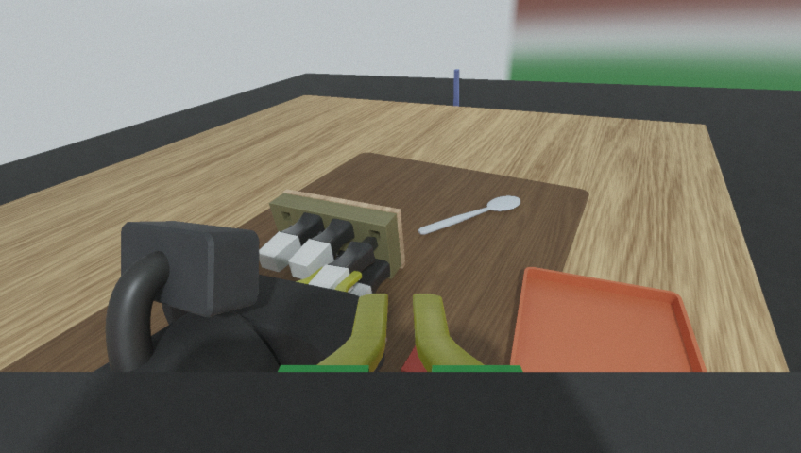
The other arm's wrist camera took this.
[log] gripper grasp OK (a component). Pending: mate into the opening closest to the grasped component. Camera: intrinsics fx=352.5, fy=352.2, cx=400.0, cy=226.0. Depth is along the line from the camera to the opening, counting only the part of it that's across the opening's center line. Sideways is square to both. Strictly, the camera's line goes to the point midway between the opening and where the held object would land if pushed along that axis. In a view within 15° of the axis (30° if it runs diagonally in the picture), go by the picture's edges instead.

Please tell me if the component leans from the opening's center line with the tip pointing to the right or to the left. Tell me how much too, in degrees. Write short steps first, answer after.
Tip at (373,240)
50 mm back along its center line: (337,277)
If it were straight, that would be at (339,280)
The difference has a component of 2.7 px to the left
At about 1.4 px/mm, that's 2.7 / 1.4 = 1.9 mm
Its back end leans asin(1.9 / 50) = 2° that way, so its tip points to the right
=> right, 2 deg

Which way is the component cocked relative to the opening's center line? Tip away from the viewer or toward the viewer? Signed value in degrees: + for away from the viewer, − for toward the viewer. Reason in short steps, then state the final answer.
Tip at (373,240)
50 mm back along its center line: (337,277)
If it were straight, that would be at (339,280)
The difference has a component of 0.8 px toward the viewer
At about 0.82 px/mm, that's 0.8 / 0.82 = 1.0 mm
Its back end leans asin(1.0 / 50) = 1° that way, so its tip points away from the viewer
=> 1

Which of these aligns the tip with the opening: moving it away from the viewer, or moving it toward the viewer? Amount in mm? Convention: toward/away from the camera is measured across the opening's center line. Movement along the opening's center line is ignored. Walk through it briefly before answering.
Tip at (373,240), opening at (374,235)
Gap along the axis ≈ 3.1 mm
Pushed straight in, it lands at (374,238)
Its miss has a component of 2.6 px away from the viewer
Scale that way ≈ 0.84 px/mm
Offset = 2.6 / 0.84 = 3.1 mm
=> toward, 3.1 mm

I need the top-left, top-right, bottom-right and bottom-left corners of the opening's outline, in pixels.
(368,229), (379,231), (380,241), (370,239)

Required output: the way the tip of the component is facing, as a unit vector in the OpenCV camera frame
[0.44, -0.49, 0.75]
